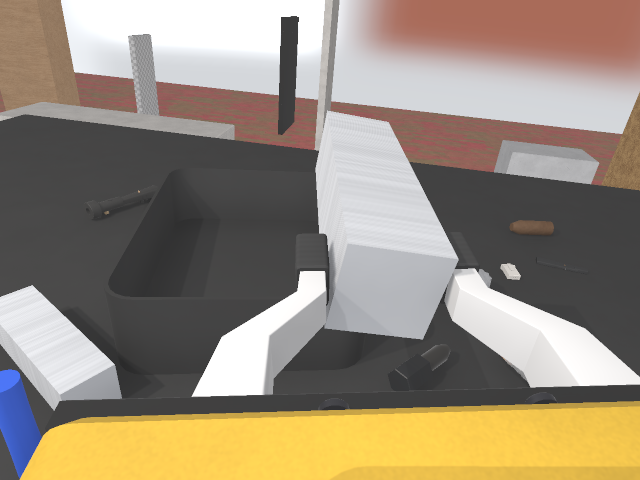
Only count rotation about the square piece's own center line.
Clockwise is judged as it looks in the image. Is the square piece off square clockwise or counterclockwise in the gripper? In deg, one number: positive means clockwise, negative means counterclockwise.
10.5
